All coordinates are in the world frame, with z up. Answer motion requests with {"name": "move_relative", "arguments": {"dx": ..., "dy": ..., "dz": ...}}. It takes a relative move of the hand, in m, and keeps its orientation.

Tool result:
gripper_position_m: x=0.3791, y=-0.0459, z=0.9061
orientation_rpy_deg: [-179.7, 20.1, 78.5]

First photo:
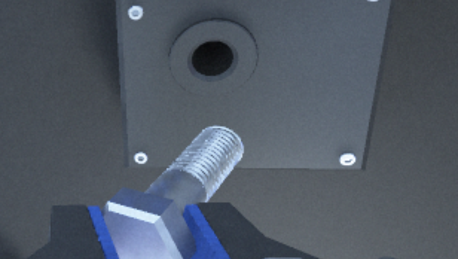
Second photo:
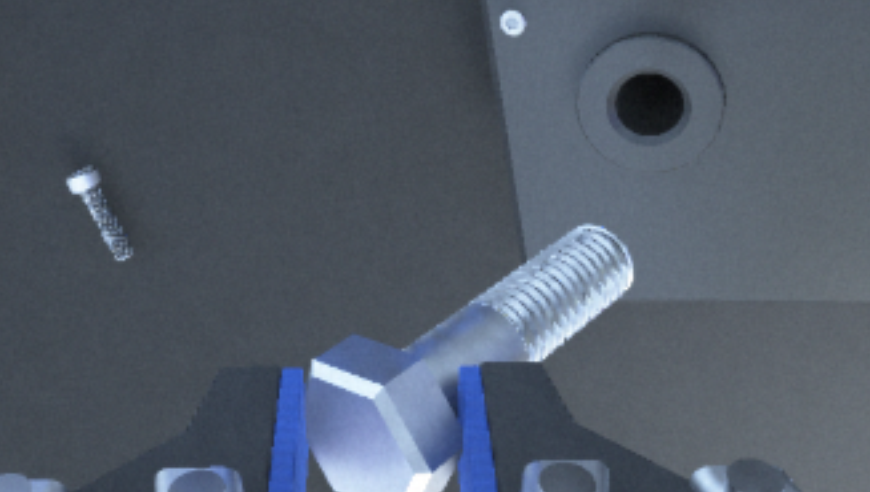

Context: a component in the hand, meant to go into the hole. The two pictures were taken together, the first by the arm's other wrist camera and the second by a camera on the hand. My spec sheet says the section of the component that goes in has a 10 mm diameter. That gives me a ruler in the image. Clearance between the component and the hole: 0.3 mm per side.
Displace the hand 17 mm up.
{"name": "move_relative", "arguments": {"dx": 0.0000, "dy": 0.0000, "dz": 0.0170}}
